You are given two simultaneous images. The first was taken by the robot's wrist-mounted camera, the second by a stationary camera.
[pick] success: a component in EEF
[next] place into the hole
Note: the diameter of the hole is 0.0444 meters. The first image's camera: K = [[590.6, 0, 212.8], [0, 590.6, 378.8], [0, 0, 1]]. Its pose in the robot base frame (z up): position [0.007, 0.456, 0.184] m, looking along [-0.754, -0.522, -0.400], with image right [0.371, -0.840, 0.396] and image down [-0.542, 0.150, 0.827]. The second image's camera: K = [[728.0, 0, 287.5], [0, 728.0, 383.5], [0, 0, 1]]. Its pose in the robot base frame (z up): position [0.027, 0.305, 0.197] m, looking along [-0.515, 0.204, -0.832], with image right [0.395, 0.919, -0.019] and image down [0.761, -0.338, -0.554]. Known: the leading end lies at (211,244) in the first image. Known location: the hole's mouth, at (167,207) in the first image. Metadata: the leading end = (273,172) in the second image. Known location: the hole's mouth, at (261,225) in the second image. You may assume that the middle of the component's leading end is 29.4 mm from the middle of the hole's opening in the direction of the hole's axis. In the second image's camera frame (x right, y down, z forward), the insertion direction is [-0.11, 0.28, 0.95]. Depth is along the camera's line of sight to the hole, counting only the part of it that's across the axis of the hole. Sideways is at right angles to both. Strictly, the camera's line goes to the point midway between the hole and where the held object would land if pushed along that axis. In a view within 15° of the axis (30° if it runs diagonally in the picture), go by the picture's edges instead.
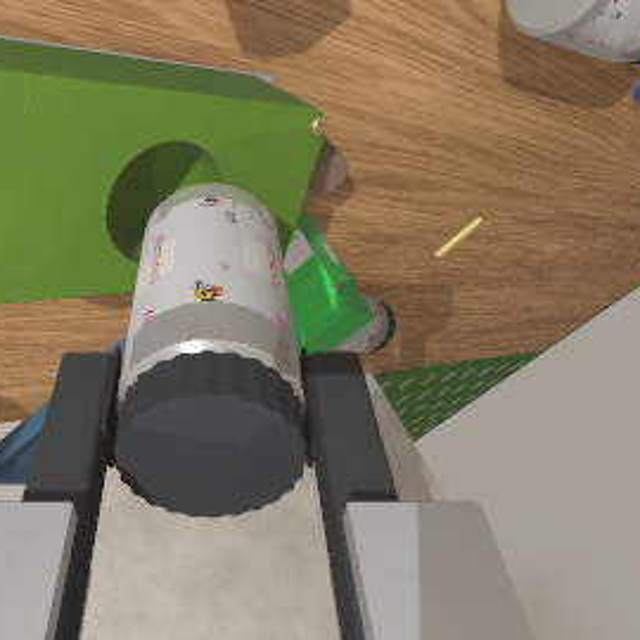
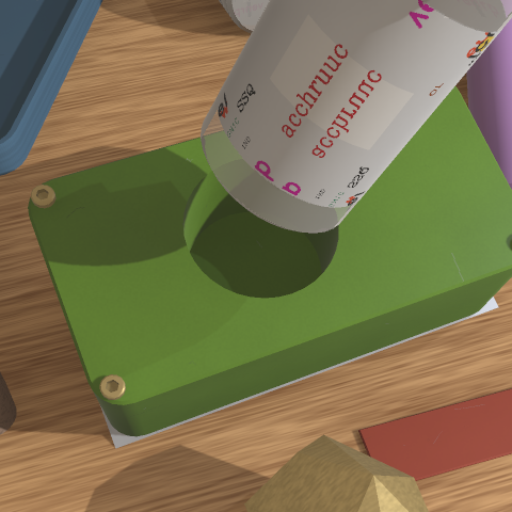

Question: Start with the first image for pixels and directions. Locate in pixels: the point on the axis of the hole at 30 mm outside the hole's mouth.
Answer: (211,249)

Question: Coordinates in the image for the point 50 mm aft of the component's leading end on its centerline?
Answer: (211,350)

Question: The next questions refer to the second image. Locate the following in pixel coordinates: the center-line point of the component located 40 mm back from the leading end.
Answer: (367,35)

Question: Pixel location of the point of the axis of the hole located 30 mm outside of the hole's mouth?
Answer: (271,166)

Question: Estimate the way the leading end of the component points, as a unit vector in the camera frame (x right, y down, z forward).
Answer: [-0.50, 0.50, 0.71]

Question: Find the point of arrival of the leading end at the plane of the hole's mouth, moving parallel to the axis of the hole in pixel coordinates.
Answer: (264,230)

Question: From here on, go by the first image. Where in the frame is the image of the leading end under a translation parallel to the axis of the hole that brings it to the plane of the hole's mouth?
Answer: (168,203)

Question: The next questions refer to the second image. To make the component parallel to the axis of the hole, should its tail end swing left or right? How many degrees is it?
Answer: Left, 21°

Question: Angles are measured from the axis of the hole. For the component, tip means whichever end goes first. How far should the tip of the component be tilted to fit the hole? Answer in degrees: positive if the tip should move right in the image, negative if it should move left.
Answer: +21°

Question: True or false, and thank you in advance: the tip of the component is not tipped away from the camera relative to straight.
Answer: True

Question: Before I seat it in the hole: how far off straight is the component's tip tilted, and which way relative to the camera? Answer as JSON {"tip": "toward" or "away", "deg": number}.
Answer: {"tip": "toward", "deg": 21}

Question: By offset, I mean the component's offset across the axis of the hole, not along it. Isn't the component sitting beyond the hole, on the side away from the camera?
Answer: No

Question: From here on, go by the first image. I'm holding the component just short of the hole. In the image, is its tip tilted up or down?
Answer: Up

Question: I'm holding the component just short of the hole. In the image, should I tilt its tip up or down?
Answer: Down
